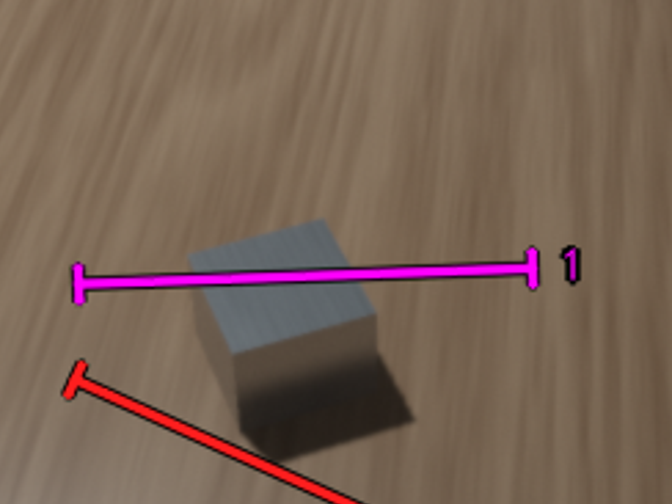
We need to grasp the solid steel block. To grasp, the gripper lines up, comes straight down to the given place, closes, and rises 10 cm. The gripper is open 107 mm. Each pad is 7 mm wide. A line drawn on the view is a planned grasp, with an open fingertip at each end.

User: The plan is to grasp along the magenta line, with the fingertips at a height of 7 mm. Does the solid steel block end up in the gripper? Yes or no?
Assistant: No
